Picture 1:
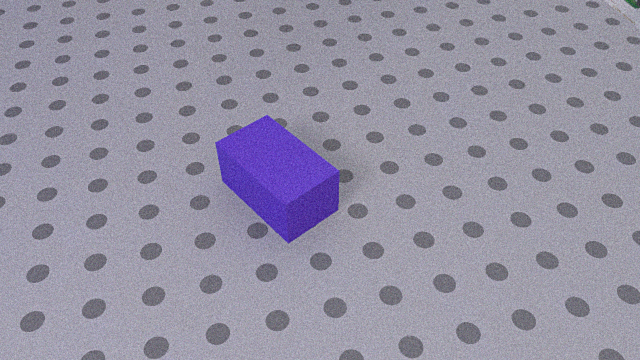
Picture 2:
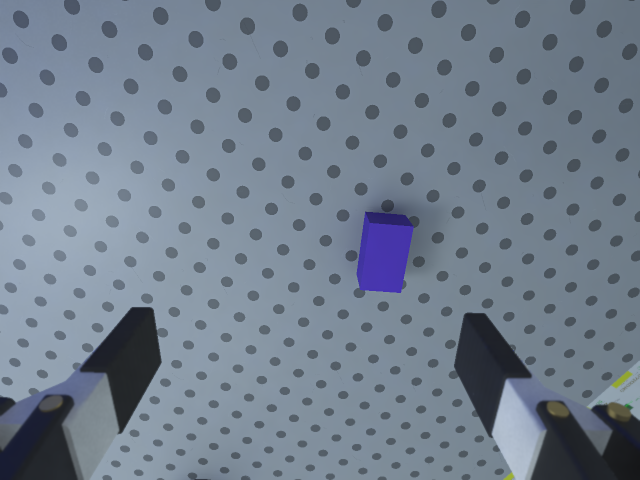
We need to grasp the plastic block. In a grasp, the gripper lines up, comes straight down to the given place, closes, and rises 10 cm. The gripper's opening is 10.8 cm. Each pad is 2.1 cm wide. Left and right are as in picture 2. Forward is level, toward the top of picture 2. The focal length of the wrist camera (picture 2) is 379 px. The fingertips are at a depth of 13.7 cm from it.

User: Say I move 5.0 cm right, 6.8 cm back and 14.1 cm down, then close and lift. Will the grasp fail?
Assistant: Yes
